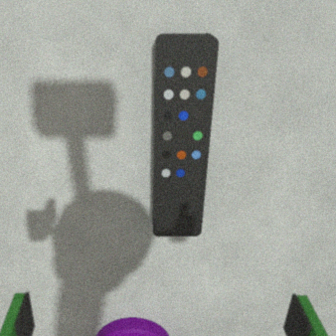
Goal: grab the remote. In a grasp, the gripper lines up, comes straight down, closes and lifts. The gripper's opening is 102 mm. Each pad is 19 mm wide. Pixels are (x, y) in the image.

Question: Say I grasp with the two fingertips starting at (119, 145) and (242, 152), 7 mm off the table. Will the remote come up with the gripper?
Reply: Yes
